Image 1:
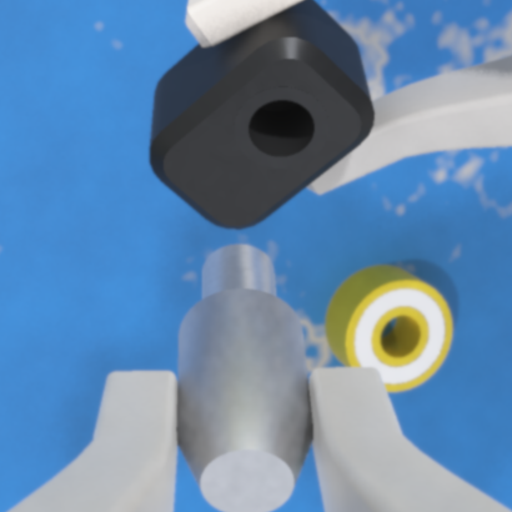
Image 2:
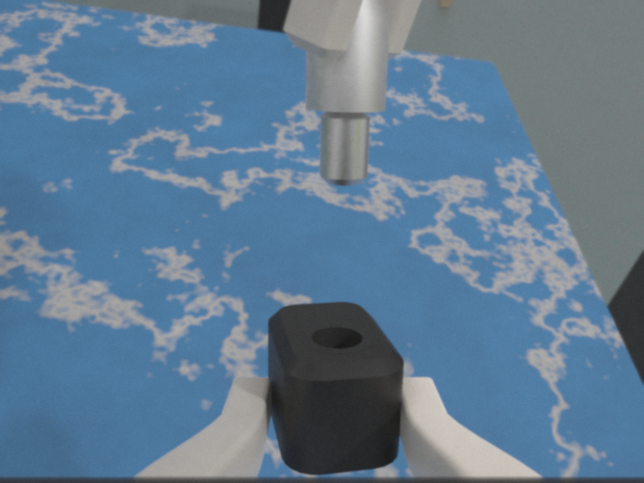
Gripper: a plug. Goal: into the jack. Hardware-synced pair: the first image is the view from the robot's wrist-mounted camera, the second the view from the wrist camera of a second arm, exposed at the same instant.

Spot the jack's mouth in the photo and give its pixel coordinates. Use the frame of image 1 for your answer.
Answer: (281, 128)

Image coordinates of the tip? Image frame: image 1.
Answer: (237, 266)

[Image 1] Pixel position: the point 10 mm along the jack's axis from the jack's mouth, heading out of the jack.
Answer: (285, 164)

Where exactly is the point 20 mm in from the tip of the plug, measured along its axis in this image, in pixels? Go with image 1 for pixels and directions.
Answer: (242, 371)

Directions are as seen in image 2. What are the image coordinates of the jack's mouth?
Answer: (337, 337)

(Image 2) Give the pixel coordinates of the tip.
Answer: (343, 182)

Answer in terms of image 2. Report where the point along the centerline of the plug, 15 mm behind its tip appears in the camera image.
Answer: (345, 103)

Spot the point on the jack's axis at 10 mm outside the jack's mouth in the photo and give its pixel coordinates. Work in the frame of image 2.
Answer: (338, 289)

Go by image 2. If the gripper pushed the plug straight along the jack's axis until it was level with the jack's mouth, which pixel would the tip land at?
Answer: (338, 321)

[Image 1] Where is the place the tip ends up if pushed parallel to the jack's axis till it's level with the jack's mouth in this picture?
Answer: (233, 150)

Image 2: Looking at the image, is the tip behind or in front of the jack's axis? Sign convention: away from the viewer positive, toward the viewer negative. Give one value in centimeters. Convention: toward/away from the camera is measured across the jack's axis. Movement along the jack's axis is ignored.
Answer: +0.81

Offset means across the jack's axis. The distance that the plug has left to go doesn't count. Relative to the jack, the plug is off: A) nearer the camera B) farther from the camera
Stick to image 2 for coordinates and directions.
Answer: B
